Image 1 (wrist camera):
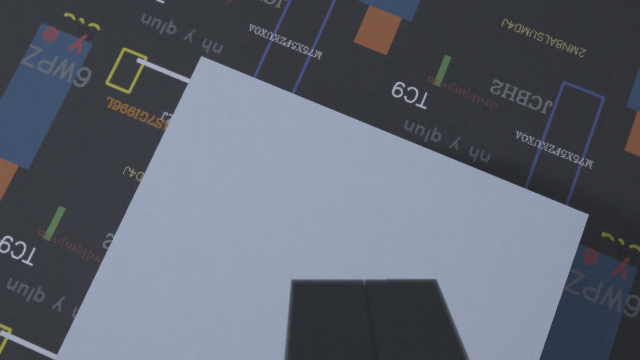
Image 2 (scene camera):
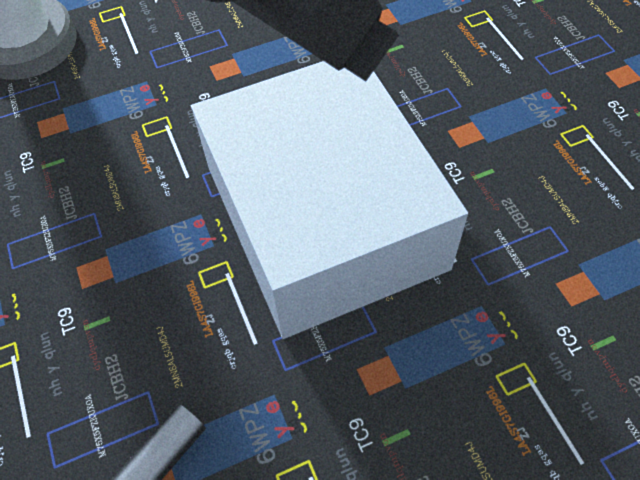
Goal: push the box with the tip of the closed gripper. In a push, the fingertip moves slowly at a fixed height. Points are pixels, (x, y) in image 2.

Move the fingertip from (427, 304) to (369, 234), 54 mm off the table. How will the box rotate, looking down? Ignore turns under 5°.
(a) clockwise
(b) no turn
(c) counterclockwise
b
